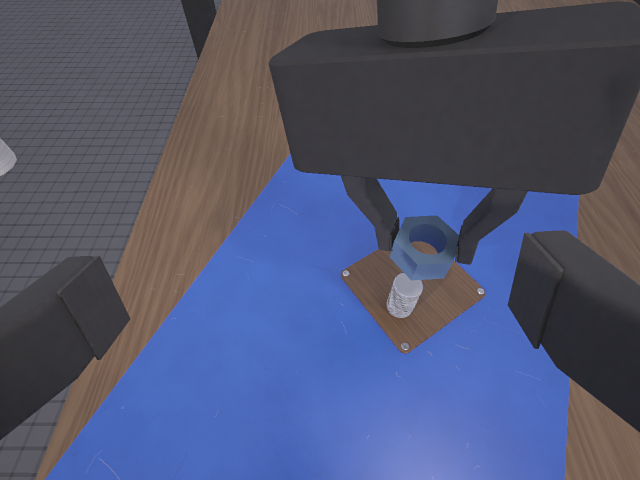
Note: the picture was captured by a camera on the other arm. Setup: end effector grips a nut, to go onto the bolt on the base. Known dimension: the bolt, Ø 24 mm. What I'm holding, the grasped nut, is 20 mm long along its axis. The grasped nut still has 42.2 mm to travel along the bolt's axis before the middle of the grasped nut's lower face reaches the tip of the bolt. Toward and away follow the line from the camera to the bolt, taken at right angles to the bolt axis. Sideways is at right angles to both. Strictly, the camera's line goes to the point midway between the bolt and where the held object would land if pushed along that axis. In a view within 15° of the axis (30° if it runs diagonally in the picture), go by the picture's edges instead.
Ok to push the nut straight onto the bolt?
Yes. It's lined up and straight, so slide it straight on.
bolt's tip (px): (408, 284)
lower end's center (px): (420, 255)
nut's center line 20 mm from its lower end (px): (427, 239)
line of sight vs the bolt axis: 31 degrees
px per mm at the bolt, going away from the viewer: 1.1
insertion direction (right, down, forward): [0.01, 0.58, 0.82]
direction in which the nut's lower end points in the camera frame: [0.01, 0.58, 0.82]
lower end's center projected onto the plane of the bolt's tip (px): (408, 284)
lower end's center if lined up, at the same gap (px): (420, 255)
